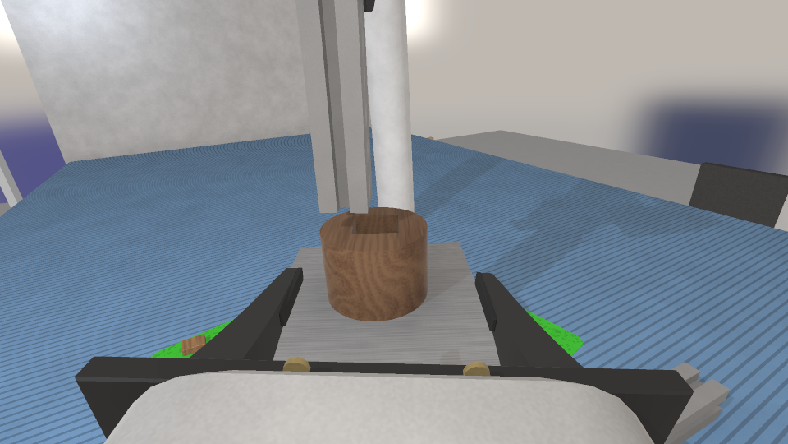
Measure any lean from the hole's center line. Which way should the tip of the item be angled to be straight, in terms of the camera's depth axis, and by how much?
Toward the camera, 3°
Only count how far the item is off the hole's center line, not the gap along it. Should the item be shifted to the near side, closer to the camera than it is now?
Yes
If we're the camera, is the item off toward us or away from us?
away from us
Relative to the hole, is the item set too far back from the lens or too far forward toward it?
Too far back from the lens, 3 mm.
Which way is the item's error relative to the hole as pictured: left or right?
Left
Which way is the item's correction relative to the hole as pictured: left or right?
Right
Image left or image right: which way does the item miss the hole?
Image left
